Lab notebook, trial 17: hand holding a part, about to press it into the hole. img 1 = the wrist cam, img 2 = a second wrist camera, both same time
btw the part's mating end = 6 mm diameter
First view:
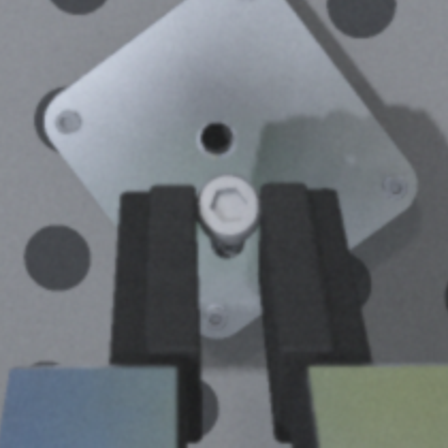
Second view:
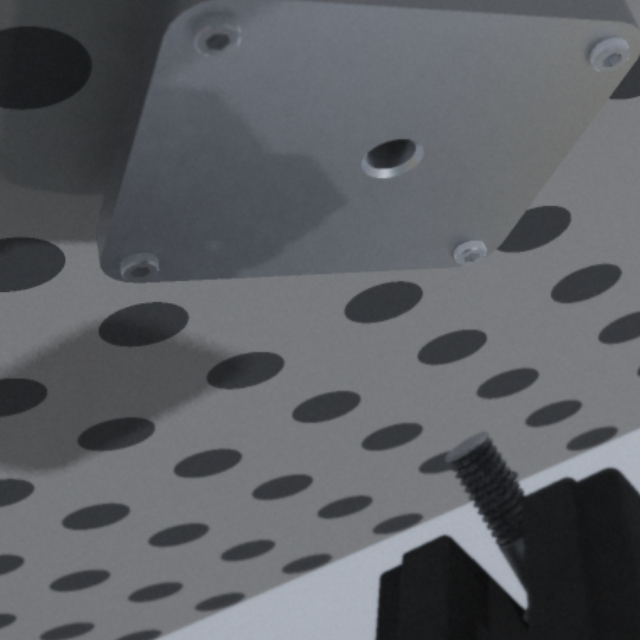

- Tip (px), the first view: [227, 240]
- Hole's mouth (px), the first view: [217, 139]
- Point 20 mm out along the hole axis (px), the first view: [221, 167]
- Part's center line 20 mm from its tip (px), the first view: [228, 211]
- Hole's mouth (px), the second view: [392, 158]
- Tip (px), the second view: [466, 444]
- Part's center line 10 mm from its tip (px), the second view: [512, 520]
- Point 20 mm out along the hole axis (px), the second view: [432, 283]
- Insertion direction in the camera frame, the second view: [-0.27, -0.80, 0.53]
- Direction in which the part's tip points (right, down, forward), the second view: [-0.52, -0.85, 0.03]
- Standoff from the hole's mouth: 0.043 m
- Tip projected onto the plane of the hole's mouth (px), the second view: [372, 144]
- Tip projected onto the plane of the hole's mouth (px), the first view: [217, 163]
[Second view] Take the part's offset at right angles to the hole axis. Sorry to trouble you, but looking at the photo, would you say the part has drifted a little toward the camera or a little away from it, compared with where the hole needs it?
toward
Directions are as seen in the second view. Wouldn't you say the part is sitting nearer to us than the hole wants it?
Yes
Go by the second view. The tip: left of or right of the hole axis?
Left
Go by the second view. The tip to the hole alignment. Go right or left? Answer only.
Right
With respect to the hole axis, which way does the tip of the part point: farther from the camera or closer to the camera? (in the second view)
Closer
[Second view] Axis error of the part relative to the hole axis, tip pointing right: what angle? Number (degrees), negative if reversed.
-14
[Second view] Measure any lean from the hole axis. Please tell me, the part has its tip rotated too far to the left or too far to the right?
Too far to the left.
